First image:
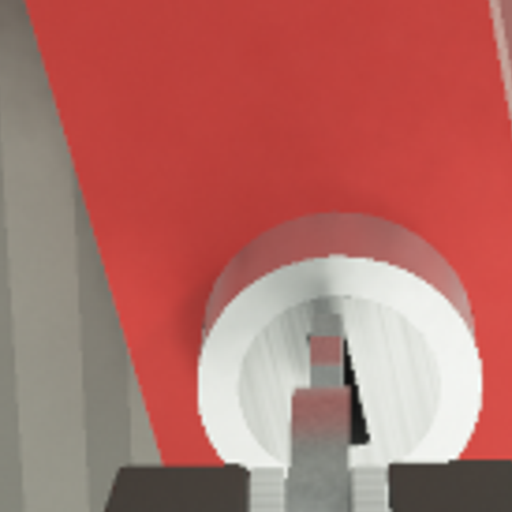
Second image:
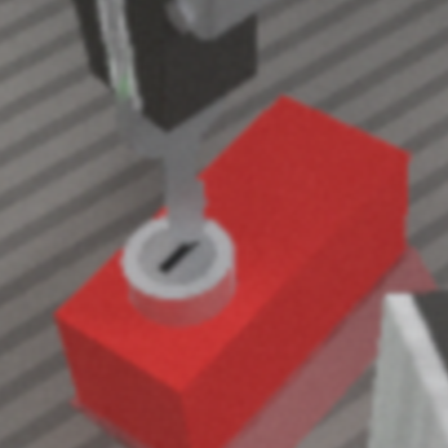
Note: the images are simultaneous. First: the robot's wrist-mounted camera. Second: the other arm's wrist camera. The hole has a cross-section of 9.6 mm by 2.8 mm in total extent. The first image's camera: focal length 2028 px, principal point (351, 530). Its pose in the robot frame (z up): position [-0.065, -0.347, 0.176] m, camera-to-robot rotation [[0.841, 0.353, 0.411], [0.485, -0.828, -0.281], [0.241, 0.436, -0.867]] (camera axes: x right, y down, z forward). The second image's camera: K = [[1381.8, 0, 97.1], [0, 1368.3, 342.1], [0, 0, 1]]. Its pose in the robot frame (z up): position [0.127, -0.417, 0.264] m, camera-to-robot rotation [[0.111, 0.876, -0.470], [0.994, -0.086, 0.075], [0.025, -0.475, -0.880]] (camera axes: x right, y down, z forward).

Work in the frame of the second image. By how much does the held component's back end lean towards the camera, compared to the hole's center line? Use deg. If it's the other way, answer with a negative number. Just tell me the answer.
-1.2
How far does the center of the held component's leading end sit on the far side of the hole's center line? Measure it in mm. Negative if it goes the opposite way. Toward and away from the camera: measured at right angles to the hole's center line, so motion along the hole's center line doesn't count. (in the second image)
+3.1
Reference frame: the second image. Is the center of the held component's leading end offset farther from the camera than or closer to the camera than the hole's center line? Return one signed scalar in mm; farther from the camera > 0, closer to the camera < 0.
+3.1
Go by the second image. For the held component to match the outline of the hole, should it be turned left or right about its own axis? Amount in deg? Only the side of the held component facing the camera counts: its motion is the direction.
Right, 11.8°
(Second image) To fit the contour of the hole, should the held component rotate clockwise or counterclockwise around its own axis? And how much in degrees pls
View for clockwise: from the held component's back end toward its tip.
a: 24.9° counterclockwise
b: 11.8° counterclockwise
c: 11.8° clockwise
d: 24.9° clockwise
b
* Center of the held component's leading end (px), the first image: (328, 338)
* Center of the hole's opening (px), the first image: (339, 389)
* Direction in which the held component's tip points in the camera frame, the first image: [0.00, -0.48, 0.88]
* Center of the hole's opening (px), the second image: (177, 255)
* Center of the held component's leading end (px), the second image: (193, 236)
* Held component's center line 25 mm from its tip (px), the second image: (180, 141)
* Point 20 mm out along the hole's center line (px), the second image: (165, 183)
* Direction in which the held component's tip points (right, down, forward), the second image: [0.14, 0.62, 0.78]
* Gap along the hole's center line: 1.1 mm
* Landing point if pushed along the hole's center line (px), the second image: (193, 240)
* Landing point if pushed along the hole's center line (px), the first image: (328, 332)
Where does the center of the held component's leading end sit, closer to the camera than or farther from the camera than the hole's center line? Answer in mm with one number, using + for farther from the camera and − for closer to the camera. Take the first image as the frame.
-4.6
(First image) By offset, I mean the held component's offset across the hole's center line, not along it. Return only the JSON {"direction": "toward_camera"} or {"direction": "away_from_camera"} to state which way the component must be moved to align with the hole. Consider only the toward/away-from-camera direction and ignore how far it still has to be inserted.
{"direction": "away_from_camera"}
